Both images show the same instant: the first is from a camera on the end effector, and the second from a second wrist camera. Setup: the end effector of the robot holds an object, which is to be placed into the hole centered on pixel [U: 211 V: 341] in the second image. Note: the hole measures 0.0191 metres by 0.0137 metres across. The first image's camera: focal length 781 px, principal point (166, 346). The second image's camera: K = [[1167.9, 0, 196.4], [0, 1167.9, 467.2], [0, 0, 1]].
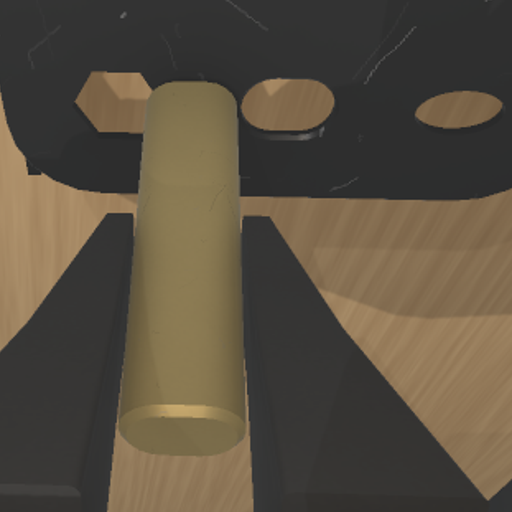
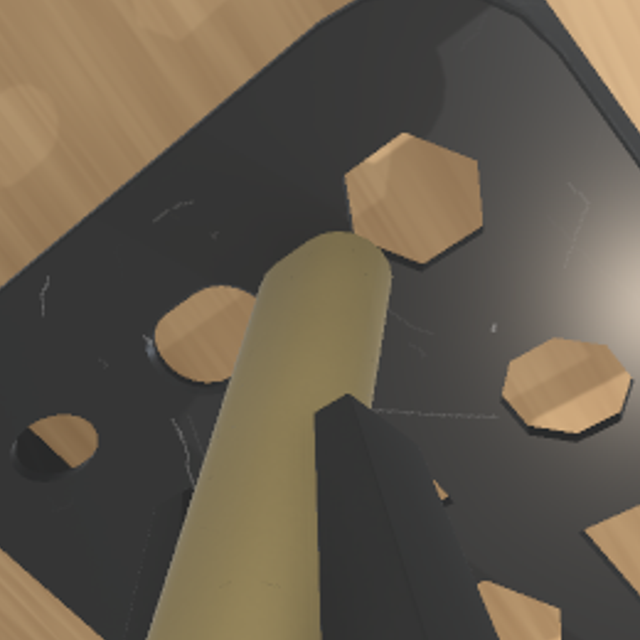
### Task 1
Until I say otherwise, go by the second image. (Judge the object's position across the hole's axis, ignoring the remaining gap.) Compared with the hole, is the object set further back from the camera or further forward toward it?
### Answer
Further forward
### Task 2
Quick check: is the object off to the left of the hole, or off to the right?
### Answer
It's off to the right.
